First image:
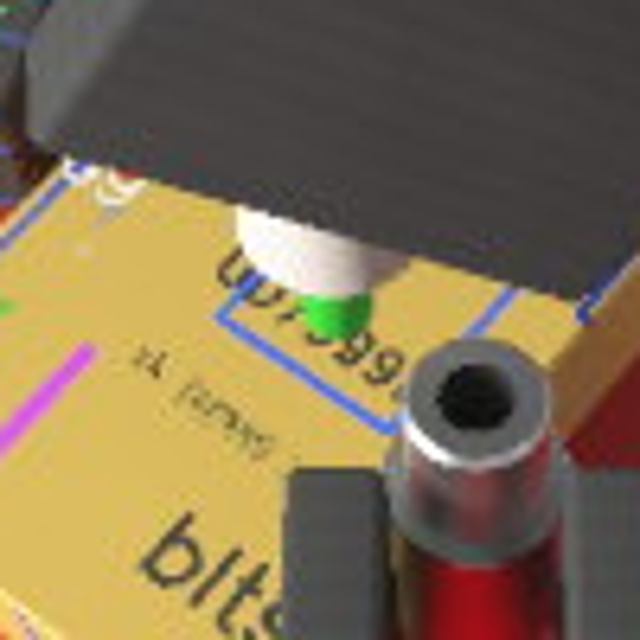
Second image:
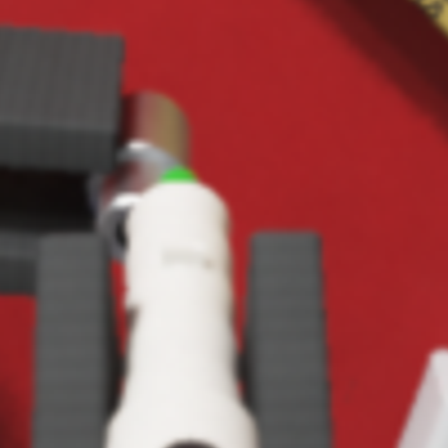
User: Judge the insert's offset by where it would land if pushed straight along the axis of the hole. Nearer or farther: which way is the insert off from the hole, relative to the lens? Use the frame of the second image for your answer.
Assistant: Nearer
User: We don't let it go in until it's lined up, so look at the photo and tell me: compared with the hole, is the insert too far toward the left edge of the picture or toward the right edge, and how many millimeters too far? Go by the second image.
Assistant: Toward the right edge, 4.2 mm
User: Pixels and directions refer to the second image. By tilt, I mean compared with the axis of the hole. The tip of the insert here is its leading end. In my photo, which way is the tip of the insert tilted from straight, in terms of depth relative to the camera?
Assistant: Toward the camera
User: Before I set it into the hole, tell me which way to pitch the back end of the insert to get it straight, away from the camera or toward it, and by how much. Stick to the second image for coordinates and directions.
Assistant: Toward the camera by 2°
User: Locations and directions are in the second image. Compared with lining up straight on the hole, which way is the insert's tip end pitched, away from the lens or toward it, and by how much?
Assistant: Toward the lens, 2°
